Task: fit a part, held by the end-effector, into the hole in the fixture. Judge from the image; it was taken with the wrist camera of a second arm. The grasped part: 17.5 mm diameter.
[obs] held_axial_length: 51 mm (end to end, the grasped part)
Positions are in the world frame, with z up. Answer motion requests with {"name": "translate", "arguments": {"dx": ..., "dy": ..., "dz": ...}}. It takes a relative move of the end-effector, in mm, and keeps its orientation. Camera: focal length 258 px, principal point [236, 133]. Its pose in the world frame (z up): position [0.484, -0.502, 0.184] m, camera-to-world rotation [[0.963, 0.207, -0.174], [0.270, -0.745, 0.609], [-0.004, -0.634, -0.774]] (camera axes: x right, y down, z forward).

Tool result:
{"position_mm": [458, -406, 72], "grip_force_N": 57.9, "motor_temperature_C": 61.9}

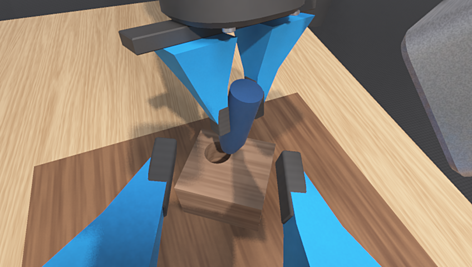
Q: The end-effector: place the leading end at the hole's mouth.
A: {"name": "translate", "arguments": {"dx": -8, "dy": -1, "dz": -9}}
